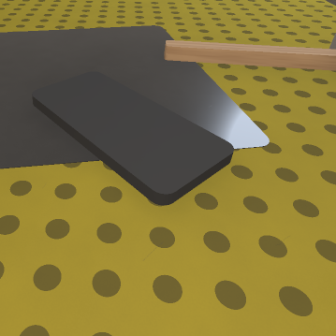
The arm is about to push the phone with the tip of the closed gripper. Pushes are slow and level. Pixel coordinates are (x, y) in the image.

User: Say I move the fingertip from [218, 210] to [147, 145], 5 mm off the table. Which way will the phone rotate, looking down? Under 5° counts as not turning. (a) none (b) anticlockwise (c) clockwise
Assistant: a
